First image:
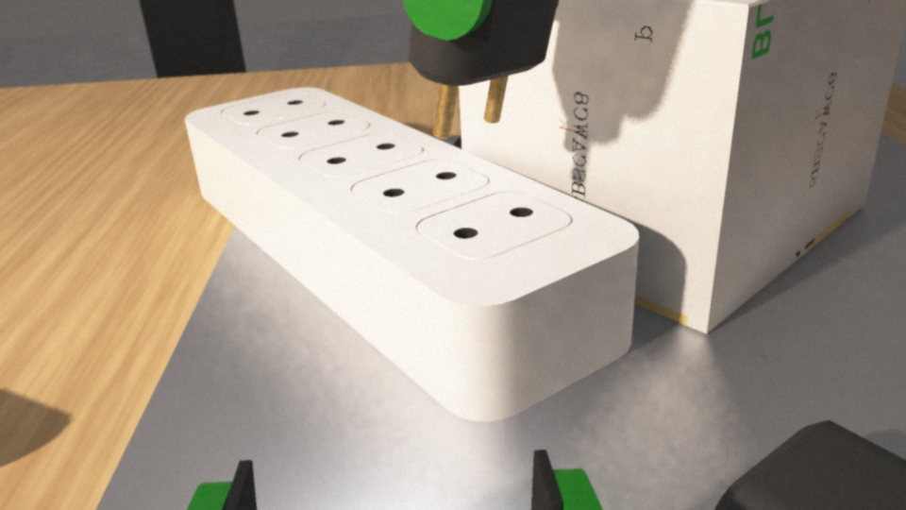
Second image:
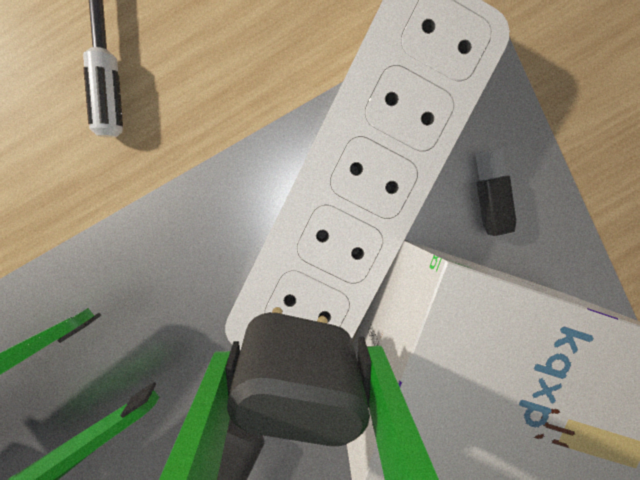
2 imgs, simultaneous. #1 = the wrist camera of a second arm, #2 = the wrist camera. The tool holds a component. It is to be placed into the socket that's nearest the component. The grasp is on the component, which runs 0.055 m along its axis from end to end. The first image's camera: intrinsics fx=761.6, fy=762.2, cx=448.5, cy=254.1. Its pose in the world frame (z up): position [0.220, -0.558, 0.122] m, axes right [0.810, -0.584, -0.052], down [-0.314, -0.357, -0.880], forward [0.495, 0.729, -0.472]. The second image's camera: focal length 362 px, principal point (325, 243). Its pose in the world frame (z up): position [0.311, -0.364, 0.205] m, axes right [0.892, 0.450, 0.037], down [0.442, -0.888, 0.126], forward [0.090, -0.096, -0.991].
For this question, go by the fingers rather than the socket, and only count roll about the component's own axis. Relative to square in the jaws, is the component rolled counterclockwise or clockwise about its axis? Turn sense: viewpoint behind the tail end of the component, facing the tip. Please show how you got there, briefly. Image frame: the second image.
Across its tip, its midline runs from (272, 309) to (326, 321)
Square in the fingers, that would run from (271, 316) to (327, 314)
So it's rolled about 16° clockwise
=> Clockwise
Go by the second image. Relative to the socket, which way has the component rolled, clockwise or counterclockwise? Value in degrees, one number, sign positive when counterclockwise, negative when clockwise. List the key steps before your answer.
Across its tip, its midline runs from (272, 309) to (326, 321)
Matched to the socket, that would run from (274, 305) to (324, 326)
So it's rolled about 11° counterclockwise
=> 11
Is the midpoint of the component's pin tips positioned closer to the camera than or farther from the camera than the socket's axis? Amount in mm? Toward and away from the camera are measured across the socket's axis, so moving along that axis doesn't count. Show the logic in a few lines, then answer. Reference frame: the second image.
The second image: tip at (299, 315), socket at (307, 308)
The first image: tip at (467, 128), socket at (494, 222)
Let g be the gap along the axis, d the offset away from the second image's camera, and s the offset to the right in the second image
s ≈ -3.2 mm
In the second image it looks 2.9 mm out along the axis: 0.3 g + 0.95 d + 0.03 s = 2.9
In the first image it looks 23.7 mm out along the axis: 0.9 g - 0.21 d + 0.38 s = 23.7
Solving: g = 26.5 mm, d = -5.2 mm
=> 5.2 mm closer
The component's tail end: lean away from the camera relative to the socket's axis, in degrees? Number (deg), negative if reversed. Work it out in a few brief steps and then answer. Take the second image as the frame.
If it were straight, the component would be seen about 19° from end-on
It's seen about 30° from end-on
Its tail end leans 30 - 19 = 11° farther from the camera, so its tip points closer to the camera
=> 11
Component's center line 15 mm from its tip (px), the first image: (477, 70)
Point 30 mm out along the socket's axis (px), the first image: (491, 113)
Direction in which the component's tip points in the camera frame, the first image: [-0.14, 0.84, 0.53]
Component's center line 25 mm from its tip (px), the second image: (299, 352)
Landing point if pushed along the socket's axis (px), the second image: (301, 298)
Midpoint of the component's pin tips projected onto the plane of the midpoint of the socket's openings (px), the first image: (471, 223)
